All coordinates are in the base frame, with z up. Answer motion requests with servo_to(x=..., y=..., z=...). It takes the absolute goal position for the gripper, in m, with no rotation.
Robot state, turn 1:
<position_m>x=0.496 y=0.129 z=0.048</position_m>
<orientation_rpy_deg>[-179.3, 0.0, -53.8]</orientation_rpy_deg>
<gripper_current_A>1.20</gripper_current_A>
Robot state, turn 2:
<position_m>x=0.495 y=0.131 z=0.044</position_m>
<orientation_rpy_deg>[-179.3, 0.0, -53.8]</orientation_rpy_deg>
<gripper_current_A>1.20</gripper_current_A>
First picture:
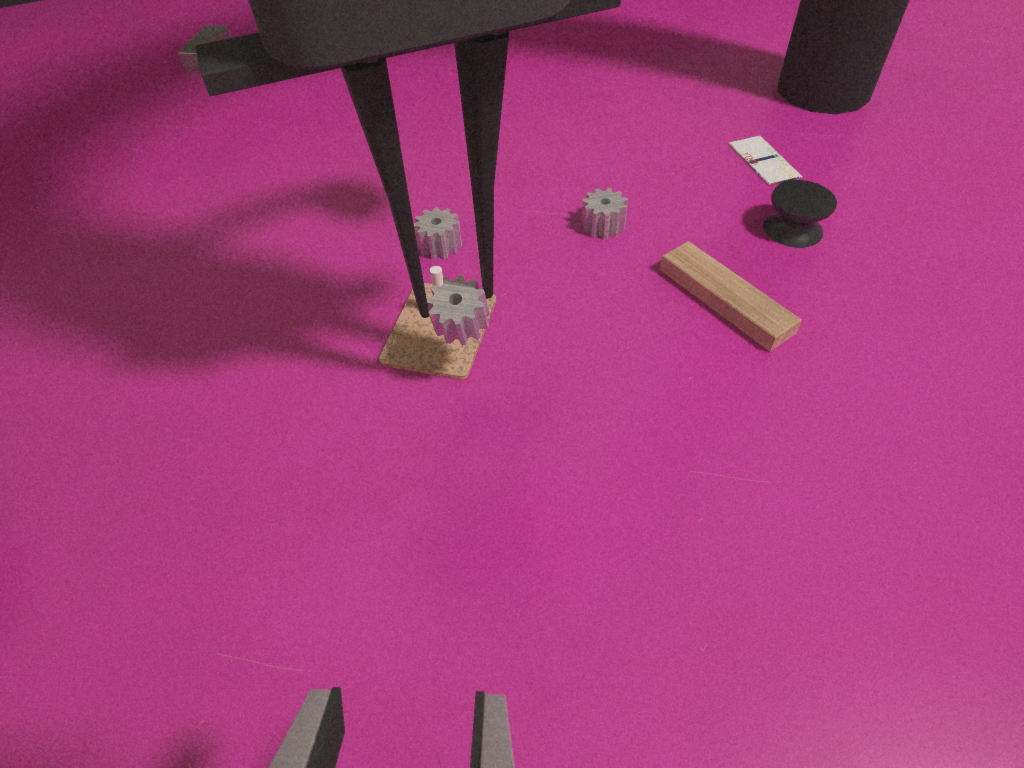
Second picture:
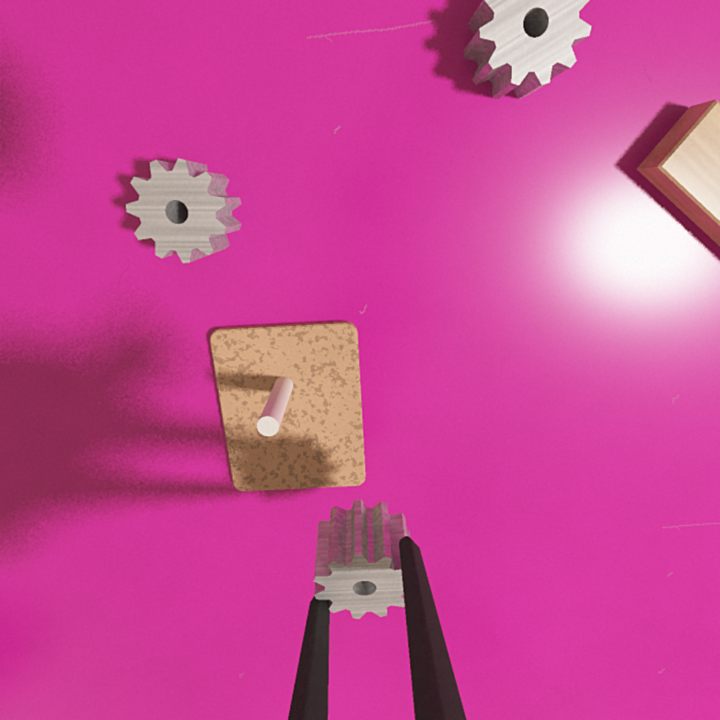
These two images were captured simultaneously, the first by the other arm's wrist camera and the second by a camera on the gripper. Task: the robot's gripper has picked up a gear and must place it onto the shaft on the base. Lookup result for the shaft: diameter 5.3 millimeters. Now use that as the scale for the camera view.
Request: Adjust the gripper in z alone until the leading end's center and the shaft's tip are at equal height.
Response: servo_to(x=0.495, y=0.131, z=0.042)
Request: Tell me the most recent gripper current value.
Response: 1.20 A
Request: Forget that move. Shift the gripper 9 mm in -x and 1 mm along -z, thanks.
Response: servo_to(x=0.486, y=0.131, z=0.043)
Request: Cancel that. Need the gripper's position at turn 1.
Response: x=0.496 y=0.129 z=0.048
